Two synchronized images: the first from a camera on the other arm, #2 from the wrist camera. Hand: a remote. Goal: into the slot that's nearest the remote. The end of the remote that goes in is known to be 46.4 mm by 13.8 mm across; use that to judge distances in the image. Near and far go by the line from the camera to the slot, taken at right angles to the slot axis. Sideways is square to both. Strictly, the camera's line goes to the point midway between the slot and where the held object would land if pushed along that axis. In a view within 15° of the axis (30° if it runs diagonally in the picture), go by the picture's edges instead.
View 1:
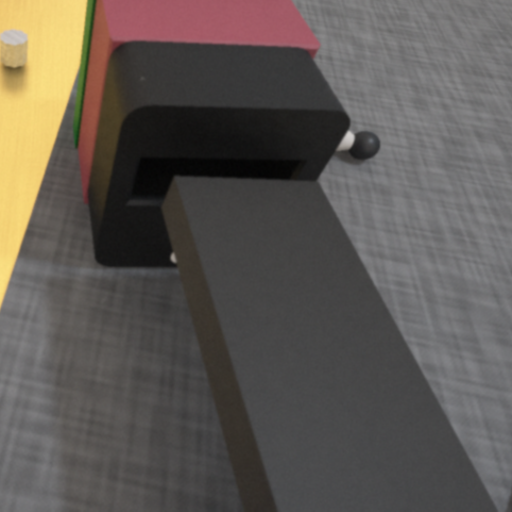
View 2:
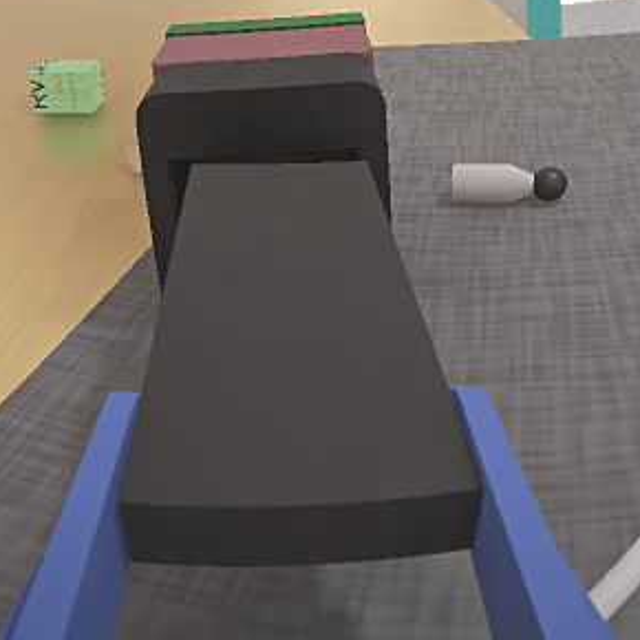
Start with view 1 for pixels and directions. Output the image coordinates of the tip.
(239, 194)

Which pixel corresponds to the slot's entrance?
(213, 183)

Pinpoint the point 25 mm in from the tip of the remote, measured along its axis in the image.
(265, 260)

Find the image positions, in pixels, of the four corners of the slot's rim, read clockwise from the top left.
(141, 160), (302, 162), (278, 204), (130, 202)

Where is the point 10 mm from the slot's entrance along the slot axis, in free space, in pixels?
(221, 206)

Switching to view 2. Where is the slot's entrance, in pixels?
(266, 190)

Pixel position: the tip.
(280, 187)

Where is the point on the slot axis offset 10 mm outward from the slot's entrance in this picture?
(265, 205)

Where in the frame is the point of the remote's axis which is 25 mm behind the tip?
(282, 228)

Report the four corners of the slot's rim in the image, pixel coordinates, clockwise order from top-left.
(170, 162), (357, 151), (361, 213), (178, 224)

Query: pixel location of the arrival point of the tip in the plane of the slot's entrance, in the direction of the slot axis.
(280, 173)

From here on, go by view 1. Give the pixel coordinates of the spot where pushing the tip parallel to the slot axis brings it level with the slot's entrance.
(231, 172)

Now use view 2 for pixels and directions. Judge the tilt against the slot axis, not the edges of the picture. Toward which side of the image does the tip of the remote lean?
Left

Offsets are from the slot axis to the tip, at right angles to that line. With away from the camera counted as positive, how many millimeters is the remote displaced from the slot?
-5 mm

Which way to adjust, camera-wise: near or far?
Far.

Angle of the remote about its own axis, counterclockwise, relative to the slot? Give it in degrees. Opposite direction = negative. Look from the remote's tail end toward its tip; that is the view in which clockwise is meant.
-4

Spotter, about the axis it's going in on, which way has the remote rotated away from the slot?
Clockwise

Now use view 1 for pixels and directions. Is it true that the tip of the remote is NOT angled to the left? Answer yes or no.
no

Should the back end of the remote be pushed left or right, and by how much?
Left, 2°
